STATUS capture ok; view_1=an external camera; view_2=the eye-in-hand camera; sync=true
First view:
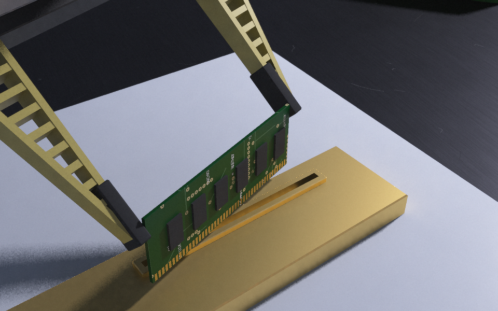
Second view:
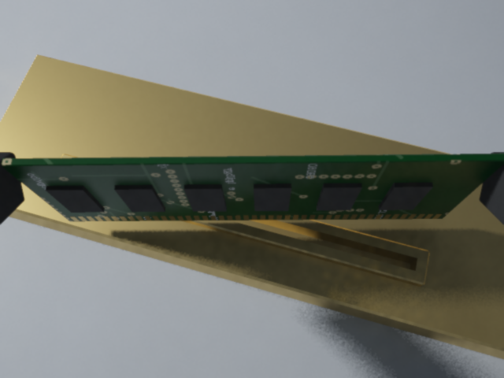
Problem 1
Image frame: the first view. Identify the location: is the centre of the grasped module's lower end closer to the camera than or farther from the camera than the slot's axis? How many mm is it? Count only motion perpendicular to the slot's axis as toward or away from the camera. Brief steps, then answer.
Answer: The first view: leading end at [225, 216], slot at [236, 215]
The second view: leading end at [254, 217], slot at [232, 214]
Let g be the gap along the axis, d the offset away from the first view's camera, and s the offset to the right in the first view
s ≈ -4.8 mm
In the first view it looks -0.3 mm out along the axis: 0.73 g + 0.69 d + 0.01 s = -0.3
In the second view it looks 5.2 mm across the axis (right is positive): -0.89 d - 0.47 s = 5.2
Solving: g = 2.8 mm, d = -3.3 mm
=> closer, 3.3 mm
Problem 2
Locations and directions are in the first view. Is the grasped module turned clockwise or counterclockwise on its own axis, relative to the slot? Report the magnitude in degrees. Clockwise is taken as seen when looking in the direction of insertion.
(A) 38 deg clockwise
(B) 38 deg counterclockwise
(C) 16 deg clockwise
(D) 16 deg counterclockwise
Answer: D
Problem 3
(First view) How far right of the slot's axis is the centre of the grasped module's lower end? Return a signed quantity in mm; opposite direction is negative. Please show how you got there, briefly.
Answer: Leading end at [225, 216], slot at [236, 215]
Gap along the axis ≈ 2.8 mm
Pushed straight in, it lands at [225, 221]
Its miss has a component of 11.1 px left
Scale that way ≈ 2.31 px/mm
Offset = 11.1 / 2.31 = 4.8 mm
=> -4.8
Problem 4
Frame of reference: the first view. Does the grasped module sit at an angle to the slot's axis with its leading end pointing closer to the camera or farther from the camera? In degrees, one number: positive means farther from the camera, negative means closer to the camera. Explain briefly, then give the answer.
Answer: If it were straight, the grasped module would be seen about 47° from end-on
It's seen about 47° from end-on
Its back end leans 47 - 47 = 0°
=> 0
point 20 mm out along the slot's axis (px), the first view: [236, 180]
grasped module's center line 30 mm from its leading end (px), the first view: [224, 161]
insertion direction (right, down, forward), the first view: [0.00, 0.79, 0.61]
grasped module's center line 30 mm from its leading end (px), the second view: [251, 167]
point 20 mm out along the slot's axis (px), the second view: [227, 185]
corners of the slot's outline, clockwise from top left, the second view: [70, 164], [414, 257], [412, 270], [65, 175]
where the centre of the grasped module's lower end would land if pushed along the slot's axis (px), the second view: [254, 220]
